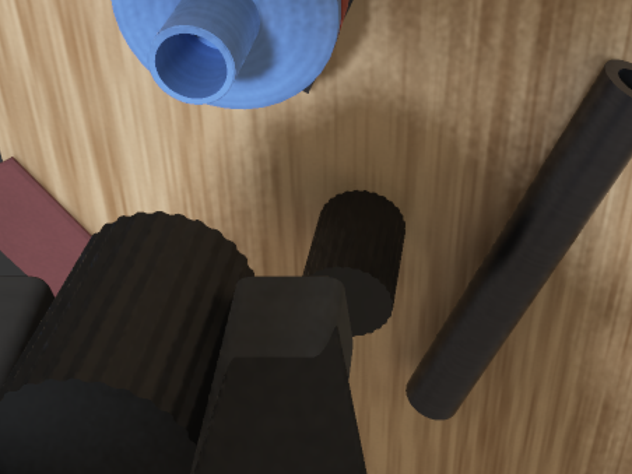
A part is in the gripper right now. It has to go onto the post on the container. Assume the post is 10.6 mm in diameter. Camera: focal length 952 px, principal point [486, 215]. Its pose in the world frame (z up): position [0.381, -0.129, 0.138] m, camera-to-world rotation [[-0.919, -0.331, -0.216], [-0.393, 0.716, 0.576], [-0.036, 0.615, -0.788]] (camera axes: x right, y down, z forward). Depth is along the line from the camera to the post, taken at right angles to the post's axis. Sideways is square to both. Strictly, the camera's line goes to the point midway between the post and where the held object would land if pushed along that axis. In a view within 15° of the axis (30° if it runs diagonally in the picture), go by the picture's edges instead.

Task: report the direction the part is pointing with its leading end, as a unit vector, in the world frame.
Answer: [0.01, 0.08, -1.00]

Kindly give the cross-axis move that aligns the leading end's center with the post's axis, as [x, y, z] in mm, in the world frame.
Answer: [7.9, -2.0, -0.1]

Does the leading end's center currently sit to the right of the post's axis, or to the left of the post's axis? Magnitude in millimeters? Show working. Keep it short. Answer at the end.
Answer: Leading end at [170, 282], post at [191, 66]
Gap along the axis ≈ 36.1 mm
Pushed straight on, it lands at [249, 103]
Its miss has a component of 69.0 px to the right
Scale that way ≈ 8.51 px/mm
Offset = 69.0 / 8.51 = 8.1 mm
So: 8.1 mm right

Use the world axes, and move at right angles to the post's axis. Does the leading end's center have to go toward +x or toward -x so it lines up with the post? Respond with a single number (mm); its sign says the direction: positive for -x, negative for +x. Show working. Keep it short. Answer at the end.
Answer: Move to the right ≈ -8.1 mm, along [-0.99, 0.15, 0.00]
Move away from the viewer ≈ -0.8 mm, along [0.15, 0.99, 0.08]
x: -8.1 × -0.99 + -0.8 × 0.15 = 7.9 mm
So: -7.9

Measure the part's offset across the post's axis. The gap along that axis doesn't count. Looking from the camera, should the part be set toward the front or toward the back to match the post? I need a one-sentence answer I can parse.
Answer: It should be set toward the front.

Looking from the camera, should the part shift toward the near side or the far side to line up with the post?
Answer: Near side
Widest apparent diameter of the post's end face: 92 px
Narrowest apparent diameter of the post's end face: 75 px
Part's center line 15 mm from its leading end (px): [118, 398]
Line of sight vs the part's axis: 42°
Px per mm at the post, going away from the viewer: 7.1
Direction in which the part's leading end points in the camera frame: [0.00, -0.56, 0.83]
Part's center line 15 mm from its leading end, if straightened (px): [118, 398]
